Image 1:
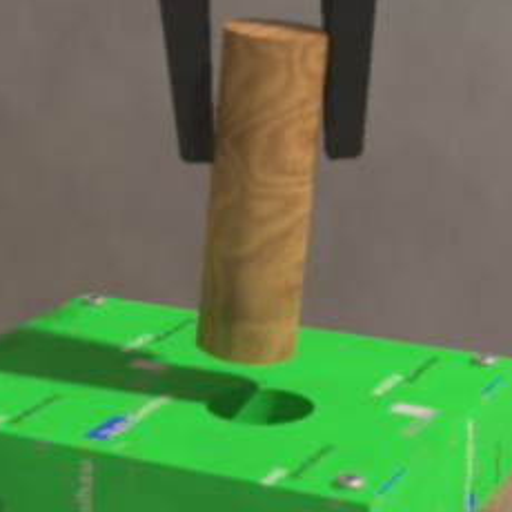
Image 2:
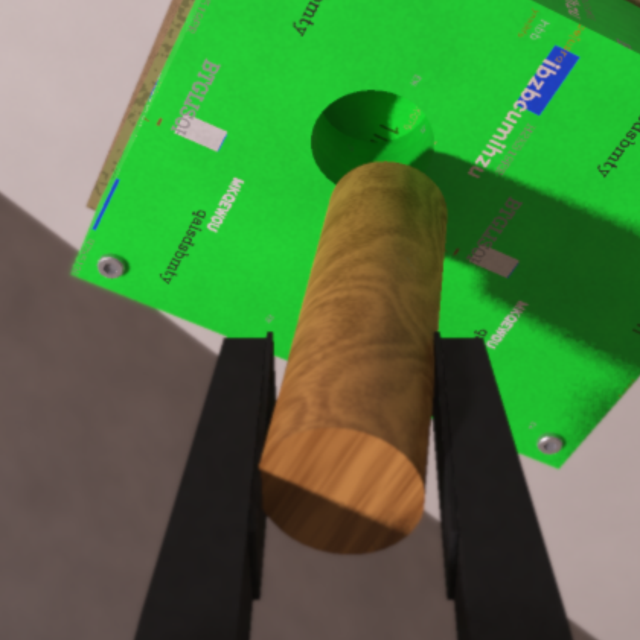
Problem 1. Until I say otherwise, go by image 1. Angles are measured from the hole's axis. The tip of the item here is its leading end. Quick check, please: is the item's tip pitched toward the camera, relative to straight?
No
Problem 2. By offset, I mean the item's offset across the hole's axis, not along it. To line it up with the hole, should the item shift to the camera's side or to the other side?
the camera's side
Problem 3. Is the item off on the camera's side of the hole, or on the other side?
the other side
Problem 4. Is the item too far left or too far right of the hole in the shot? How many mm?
Left, 3 mm
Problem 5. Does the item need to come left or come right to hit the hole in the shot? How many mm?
Right, 3 mm
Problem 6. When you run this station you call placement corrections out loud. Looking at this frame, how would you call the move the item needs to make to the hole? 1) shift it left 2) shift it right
2
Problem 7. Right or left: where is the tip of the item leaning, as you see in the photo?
left
